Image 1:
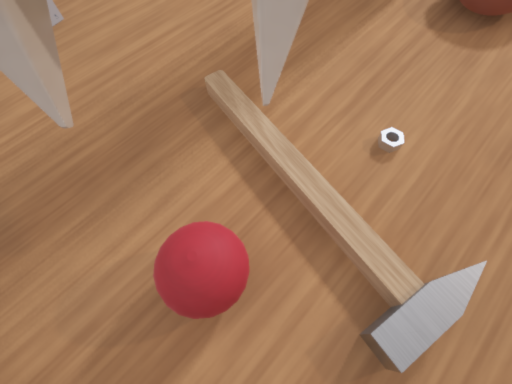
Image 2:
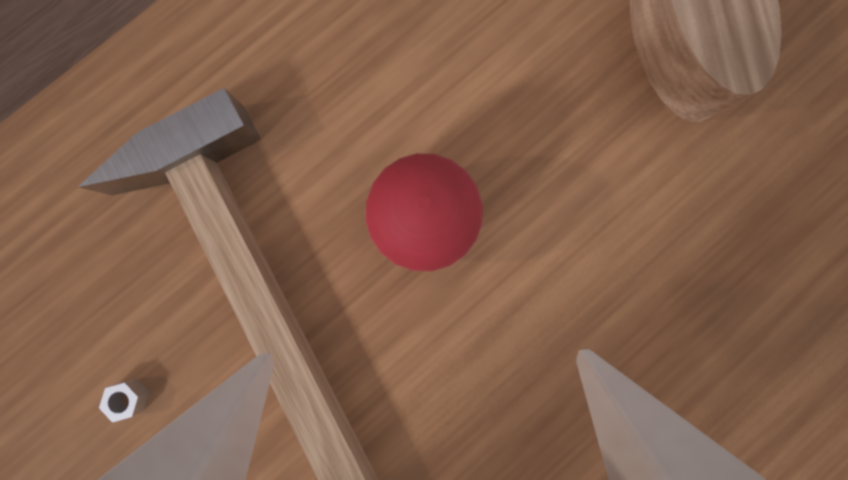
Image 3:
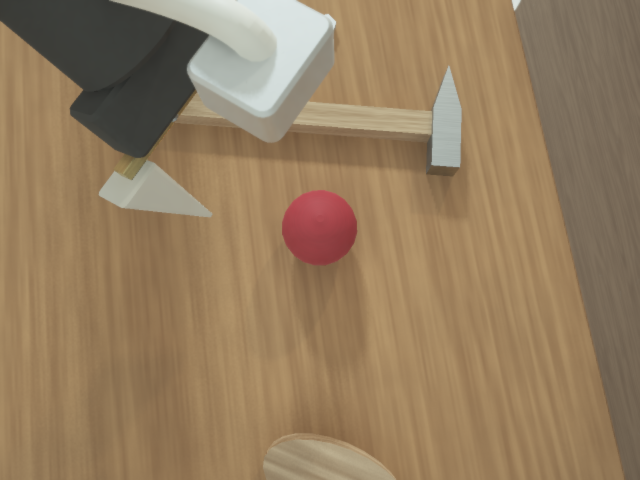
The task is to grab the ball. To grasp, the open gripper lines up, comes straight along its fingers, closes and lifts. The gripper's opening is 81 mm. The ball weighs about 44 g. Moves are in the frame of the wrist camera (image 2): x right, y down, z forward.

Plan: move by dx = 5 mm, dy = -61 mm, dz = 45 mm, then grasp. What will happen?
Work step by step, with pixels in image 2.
Open fingertips: (329, 161) and (544, 159)
Their height above the table: 55 mm
Way in: clear.
Between the pads: nothing. They close 5 mm to the side of it.
Answer: The fingers miss it, and close on air.

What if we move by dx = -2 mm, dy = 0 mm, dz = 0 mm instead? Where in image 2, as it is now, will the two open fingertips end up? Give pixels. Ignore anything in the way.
(264, 357) and (569, 354)

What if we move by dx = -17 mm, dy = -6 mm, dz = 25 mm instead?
(249, 317) and (497, 314)
